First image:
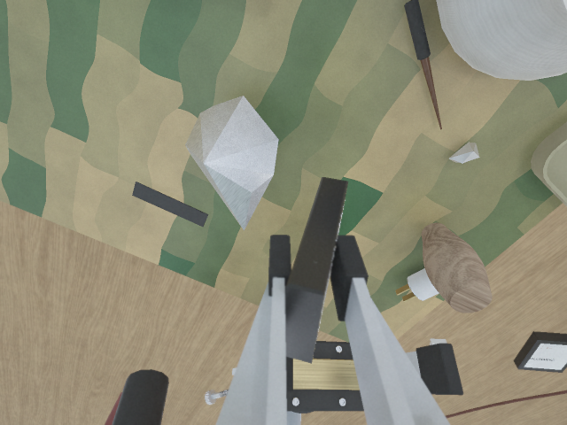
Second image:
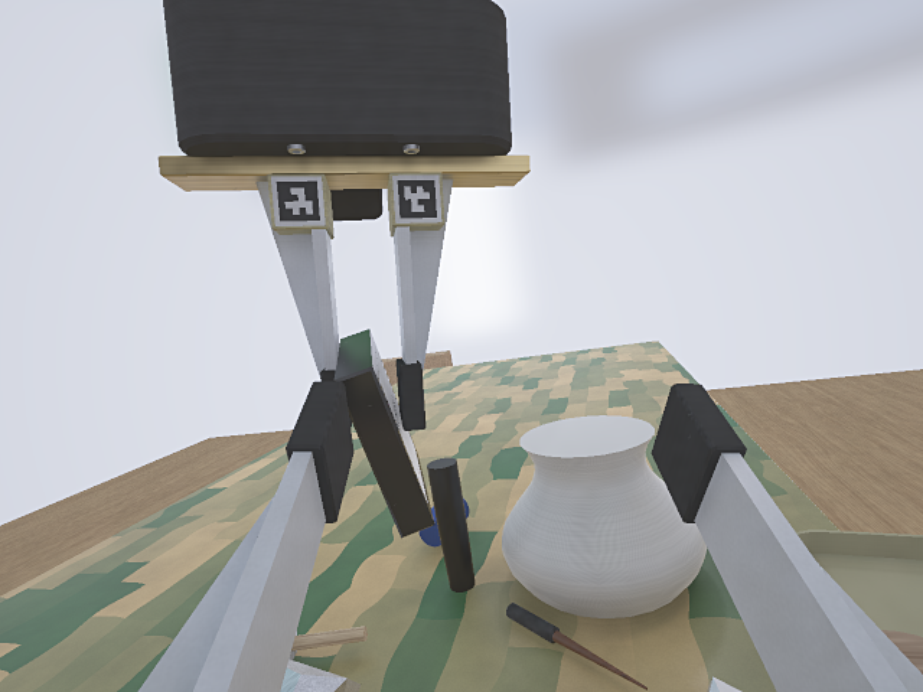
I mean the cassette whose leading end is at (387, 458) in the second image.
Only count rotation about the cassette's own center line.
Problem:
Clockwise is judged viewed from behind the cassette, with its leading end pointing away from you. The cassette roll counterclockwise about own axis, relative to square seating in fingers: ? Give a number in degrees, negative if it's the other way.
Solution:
-16.1
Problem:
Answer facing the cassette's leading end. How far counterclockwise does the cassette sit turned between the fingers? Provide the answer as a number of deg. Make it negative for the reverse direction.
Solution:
16.1
